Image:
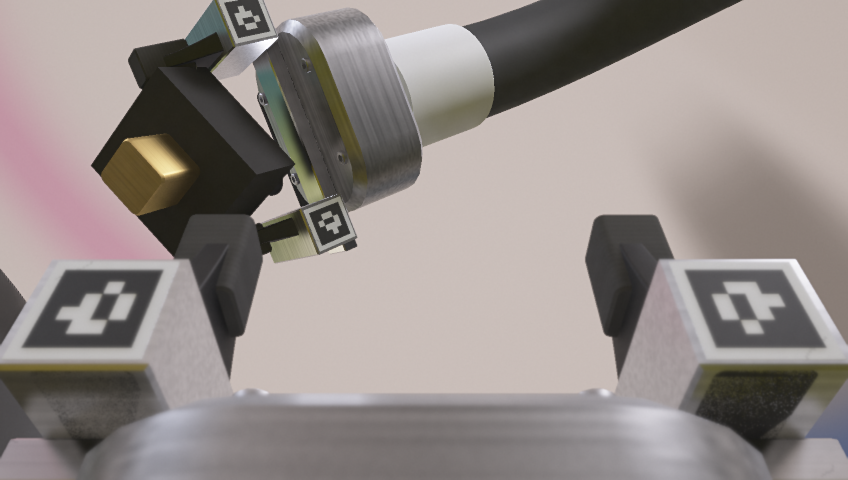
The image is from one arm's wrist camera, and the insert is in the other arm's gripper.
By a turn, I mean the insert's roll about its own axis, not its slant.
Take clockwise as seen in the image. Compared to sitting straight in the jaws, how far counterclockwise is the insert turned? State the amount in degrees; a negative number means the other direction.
23.8
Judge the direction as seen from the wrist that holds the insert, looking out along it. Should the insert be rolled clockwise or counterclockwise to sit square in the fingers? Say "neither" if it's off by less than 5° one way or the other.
counterclockwise
